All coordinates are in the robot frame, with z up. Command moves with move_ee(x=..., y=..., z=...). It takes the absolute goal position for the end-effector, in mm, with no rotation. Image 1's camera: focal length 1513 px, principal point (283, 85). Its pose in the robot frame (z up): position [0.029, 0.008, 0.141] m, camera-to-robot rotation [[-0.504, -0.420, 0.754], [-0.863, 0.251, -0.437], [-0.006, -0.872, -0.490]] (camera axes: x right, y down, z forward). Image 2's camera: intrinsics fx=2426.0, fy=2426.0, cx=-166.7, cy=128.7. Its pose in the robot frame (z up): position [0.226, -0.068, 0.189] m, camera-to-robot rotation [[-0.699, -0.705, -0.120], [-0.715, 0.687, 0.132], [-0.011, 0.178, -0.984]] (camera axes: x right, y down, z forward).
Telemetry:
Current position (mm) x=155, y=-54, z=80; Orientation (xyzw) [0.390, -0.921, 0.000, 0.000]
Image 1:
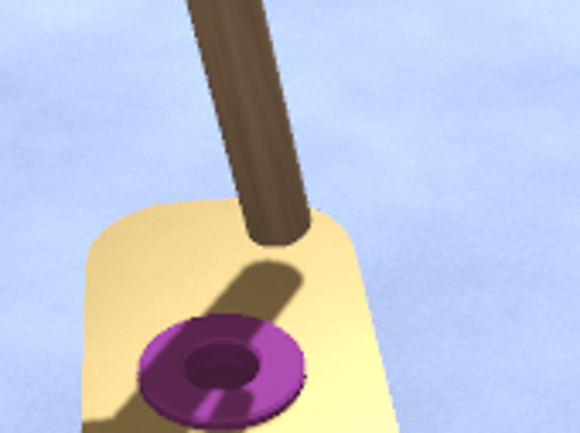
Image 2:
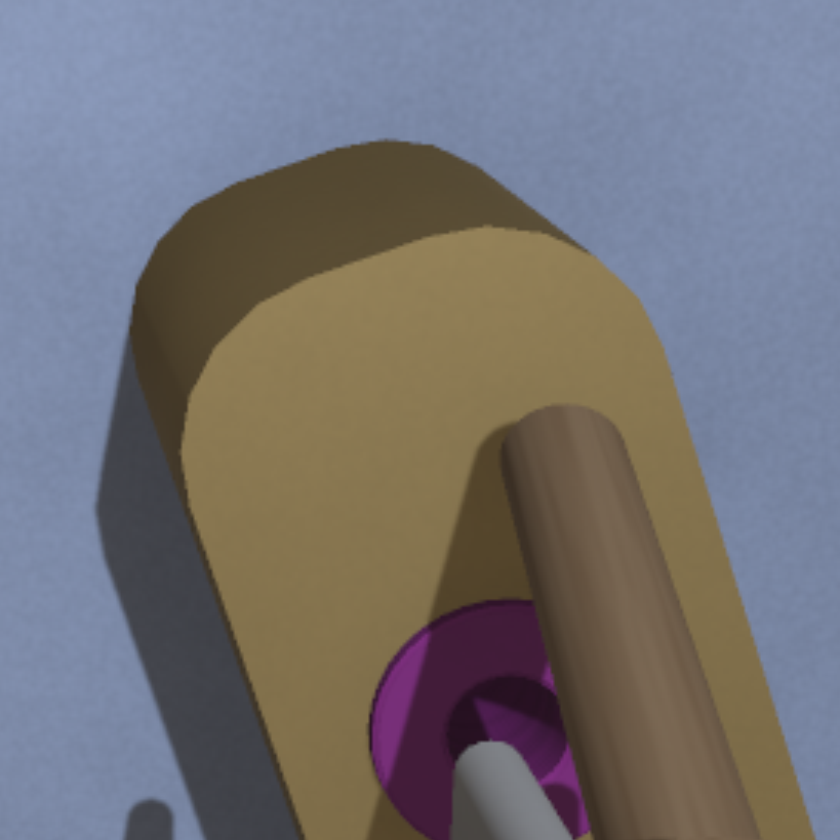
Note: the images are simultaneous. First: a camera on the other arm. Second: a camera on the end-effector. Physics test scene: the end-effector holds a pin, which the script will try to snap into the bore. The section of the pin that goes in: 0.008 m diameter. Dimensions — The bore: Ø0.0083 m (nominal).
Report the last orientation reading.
[0.390, -0.921, 0.000, 0.000]
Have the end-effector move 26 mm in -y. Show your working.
Now at x=155, y=-54, z=80
Move by x=0, y=-26, z=0
x: 155 + 0 = 155
y: -54 - 26 = -80
z: 80 + 0 = 80
Final answer: move_ee(x=155, y=-80, z=80)
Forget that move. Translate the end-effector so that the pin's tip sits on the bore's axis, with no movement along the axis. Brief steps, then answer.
Now at x=155, y=-54, z=80
Move by x=-14, y=16, z=0
x: 155 - 14 = 141
y: -54 + 16 = -38
z: 80 + 0 = 80
Final answer: move_ee(x=141, y=-38, z=80)
